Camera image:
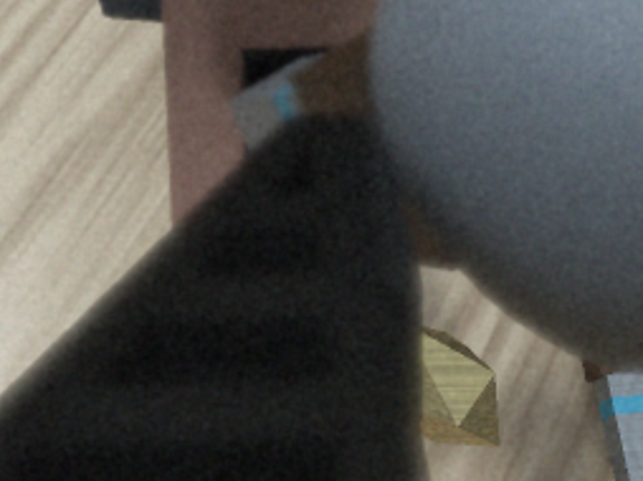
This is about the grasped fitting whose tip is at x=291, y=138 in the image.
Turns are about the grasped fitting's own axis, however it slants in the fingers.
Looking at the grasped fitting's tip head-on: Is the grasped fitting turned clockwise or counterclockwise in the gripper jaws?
Clockwise
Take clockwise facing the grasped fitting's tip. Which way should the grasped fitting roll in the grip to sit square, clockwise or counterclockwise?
Counterclockwise
